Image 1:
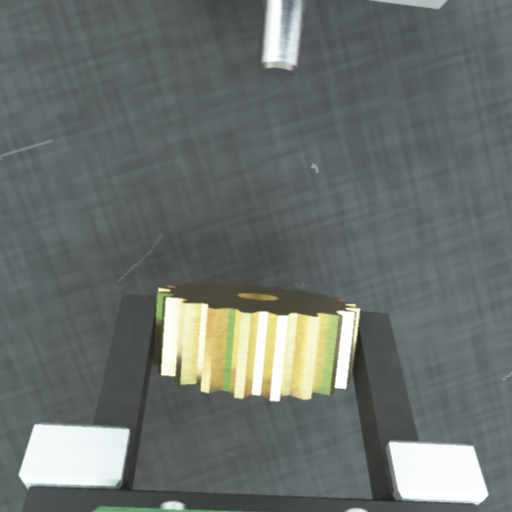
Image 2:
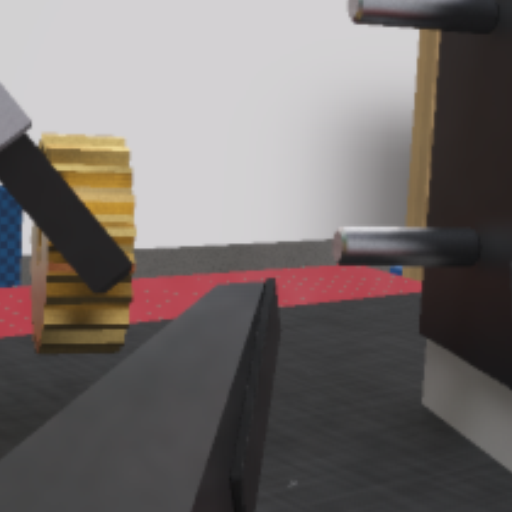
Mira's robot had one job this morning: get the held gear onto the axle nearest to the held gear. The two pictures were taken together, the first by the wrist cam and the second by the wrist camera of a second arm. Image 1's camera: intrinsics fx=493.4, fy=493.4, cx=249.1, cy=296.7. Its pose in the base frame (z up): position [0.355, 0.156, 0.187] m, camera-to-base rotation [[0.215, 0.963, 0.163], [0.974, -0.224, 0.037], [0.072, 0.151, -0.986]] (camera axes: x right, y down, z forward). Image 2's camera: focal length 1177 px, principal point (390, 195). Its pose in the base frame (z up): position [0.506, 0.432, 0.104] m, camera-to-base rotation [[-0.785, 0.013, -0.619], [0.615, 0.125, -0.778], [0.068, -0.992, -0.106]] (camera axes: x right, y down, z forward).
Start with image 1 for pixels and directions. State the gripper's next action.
It's lined up and straight, so push it straight on.

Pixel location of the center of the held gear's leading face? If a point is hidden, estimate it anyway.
(258, 296)

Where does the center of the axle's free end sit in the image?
(277, 72)

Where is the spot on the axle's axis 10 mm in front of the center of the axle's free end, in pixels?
(274, 114)

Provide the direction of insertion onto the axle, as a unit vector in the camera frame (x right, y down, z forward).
[0.08, -0.99, -0.14]

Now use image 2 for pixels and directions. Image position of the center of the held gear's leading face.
(118, 244)

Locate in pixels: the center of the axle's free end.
(337, 246)

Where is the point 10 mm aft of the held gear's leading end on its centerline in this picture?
(77, 243)

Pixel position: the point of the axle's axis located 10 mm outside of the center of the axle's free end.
(301, 245)

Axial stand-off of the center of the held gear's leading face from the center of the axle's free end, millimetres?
57.4 mm

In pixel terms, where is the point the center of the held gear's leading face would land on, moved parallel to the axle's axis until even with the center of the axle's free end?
(337, 246)

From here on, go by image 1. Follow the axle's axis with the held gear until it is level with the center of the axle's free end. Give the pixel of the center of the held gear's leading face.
(278, 72)
